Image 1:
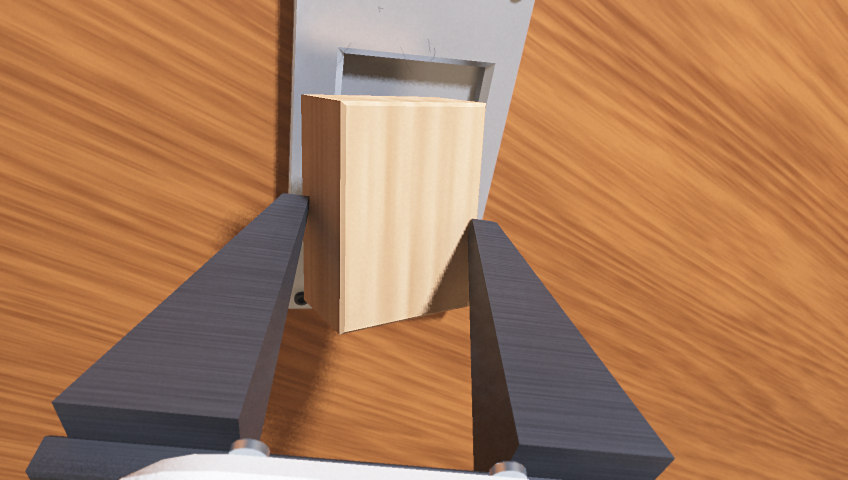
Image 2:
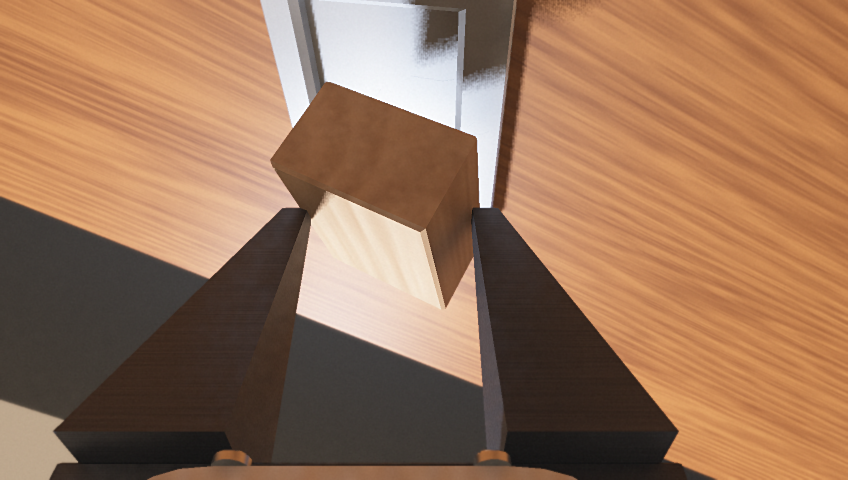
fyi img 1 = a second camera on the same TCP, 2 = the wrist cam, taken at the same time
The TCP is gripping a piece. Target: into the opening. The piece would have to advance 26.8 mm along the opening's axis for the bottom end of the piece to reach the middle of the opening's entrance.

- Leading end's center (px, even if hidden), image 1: [368, 196]
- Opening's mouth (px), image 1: [405, 154]
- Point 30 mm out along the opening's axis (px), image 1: [426, 200]
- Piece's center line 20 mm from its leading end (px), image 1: [406, 213]
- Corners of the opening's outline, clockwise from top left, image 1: [344, 55], [487, 69], [453, 232], [331, 230]
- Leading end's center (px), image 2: [415, 169]
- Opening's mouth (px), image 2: [382, 102]
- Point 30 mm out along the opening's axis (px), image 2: [355, 173]
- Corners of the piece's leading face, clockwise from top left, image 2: [332, 82], [475, 136], [479, 236], [374, 191]
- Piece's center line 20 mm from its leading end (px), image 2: [376, 233]
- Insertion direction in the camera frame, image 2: [0.19, -0.76, 0.62]
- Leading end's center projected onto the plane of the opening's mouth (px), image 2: [433, 104]
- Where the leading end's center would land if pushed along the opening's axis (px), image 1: [356, 154]

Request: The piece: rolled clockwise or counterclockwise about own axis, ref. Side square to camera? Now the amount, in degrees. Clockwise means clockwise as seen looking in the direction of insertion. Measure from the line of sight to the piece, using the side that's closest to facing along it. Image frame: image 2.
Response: Counterclockwise, 22.0 degrees

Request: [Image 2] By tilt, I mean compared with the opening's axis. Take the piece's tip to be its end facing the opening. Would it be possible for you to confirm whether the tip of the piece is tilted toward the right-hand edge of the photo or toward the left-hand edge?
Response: It is tilted toward the right-hand edge.

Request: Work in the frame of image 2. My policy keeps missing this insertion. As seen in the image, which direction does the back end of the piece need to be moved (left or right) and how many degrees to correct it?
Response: Right, 12.3 degrees

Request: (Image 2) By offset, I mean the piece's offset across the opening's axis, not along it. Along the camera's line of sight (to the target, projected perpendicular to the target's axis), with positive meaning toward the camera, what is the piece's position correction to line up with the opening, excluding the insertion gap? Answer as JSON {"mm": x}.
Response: {"mm": -5}

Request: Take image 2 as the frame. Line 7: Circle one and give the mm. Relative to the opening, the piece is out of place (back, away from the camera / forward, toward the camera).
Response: Forward, toward the camera, 5 mm

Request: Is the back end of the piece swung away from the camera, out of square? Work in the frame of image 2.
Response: Yes

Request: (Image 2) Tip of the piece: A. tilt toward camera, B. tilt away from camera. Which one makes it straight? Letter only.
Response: B

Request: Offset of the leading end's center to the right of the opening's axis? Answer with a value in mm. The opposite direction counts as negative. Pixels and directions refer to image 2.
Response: 14

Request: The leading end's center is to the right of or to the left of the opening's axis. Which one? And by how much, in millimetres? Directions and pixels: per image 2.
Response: Right, 14 mm

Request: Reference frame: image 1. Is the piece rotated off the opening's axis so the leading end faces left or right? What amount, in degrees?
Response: Left, 23.1 degrees
